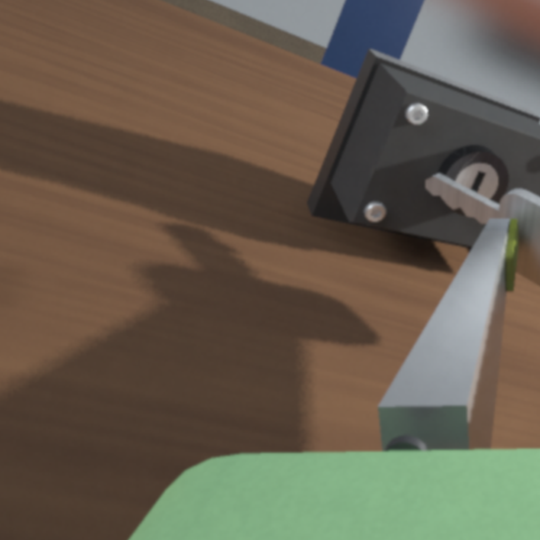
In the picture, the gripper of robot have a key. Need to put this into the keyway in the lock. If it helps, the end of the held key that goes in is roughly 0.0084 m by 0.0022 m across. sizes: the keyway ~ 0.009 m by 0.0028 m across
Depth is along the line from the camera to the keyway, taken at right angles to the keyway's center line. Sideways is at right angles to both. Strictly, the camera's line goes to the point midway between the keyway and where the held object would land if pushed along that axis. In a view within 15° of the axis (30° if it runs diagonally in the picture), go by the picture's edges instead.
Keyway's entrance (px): (476, 184)
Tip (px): (428, 182)
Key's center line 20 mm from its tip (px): (481, 211)
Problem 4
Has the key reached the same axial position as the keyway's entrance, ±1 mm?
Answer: Yes
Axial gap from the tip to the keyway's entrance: 0.0009 m
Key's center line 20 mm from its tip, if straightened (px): (451, 212)
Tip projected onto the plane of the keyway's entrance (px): (427, 181)
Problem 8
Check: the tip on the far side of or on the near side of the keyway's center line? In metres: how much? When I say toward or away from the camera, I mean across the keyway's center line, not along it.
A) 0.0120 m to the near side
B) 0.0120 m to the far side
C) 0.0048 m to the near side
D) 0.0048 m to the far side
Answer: A
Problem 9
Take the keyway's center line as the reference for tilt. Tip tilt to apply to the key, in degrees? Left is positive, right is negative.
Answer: -18°
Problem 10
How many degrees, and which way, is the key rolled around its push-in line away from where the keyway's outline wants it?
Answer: 26° counterclockwise.
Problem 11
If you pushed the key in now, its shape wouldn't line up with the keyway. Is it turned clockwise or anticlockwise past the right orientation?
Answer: It's turned anticlockwise past it.
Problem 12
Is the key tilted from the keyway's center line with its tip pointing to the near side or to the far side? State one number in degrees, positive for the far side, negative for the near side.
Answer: -25
